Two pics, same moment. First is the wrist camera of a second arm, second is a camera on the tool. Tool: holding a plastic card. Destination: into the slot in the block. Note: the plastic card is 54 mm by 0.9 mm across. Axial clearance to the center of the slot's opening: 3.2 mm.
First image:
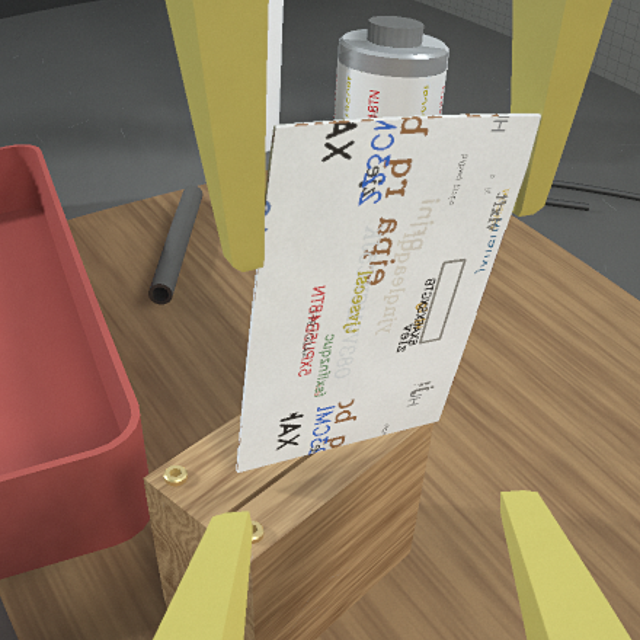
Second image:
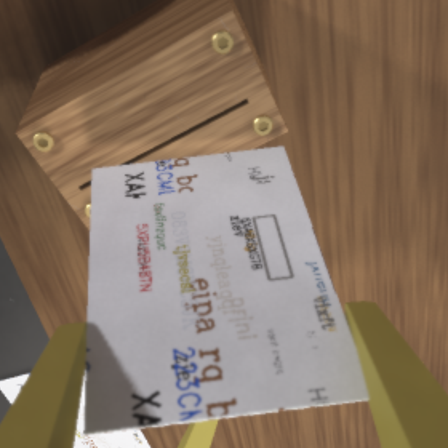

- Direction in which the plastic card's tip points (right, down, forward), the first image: [-0.16, 0.62, 0.77]
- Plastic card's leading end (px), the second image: (188, 158)
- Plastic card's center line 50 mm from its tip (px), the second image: (207, 282)

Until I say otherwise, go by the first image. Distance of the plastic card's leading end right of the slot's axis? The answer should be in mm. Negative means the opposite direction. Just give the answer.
8.0

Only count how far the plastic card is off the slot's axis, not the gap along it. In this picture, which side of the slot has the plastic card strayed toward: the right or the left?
It has strayed toward the right.

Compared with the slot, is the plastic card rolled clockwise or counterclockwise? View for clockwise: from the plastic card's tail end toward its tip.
Clockwise

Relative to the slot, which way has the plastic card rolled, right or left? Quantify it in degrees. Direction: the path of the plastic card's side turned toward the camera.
Left, 23 degrees
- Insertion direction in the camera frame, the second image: [-0.04, -0.62, 0.78]
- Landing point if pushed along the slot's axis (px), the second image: (187, 153)

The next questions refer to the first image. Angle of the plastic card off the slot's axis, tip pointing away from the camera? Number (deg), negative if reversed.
5

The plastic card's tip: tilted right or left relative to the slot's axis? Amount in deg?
Left, 6 degrees

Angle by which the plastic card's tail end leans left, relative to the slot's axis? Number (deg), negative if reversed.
-6
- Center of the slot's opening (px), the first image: (308, 454)

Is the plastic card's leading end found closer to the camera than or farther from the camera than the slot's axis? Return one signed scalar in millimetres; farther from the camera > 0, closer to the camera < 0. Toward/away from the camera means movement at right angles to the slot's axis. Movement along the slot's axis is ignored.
0.9

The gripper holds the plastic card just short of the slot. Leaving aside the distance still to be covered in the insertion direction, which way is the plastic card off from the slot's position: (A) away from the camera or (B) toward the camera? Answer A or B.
A
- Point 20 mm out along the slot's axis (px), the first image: (311, 390)
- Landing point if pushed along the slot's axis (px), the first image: (341, 454)
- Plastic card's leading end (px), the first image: (342, 444)
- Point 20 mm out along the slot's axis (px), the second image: (160, 180)
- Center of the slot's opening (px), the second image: (160, 146)
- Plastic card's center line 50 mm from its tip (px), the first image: (382, 278)
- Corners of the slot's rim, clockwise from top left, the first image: (227, 511), (375, 403), (379, 405), (231, 515)

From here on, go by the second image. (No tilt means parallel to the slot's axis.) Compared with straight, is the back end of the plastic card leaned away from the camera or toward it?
Away from the camera
